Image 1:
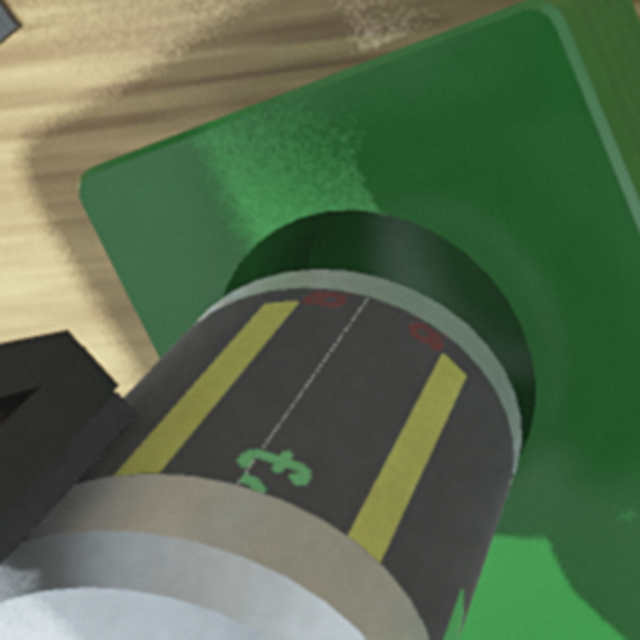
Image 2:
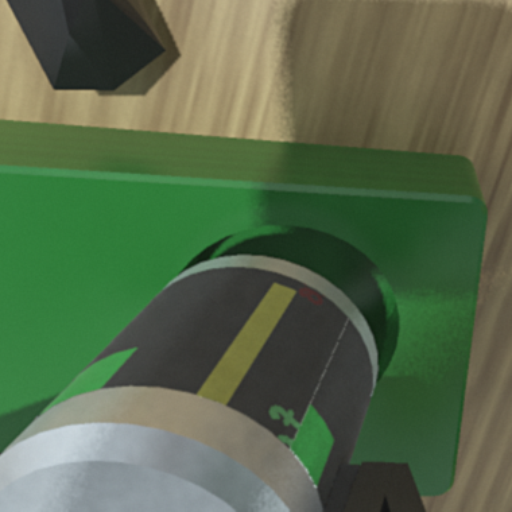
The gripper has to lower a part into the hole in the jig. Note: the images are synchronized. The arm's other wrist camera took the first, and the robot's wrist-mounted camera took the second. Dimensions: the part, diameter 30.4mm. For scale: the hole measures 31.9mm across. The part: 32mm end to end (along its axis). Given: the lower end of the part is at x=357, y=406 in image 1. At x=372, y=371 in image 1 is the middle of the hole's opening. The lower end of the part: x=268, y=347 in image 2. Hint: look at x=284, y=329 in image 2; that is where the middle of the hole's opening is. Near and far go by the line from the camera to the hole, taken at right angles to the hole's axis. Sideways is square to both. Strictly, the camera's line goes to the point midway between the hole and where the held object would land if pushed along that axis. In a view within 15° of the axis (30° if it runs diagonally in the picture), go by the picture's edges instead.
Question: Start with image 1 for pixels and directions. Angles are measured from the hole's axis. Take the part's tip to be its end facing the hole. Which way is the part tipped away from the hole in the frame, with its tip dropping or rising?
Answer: rising
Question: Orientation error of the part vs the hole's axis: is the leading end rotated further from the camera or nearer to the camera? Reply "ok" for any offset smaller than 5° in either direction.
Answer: ok
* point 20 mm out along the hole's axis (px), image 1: x=230, y=505
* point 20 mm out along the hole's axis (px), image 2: x=252, y=427
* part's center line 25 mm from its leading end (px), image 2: x=171, y=507
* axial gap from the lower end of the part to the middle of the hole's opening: 4 mm
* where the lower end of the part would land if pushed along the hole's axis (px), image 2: x=274, y=330
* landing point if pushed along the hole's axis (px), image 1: x=380, y=383
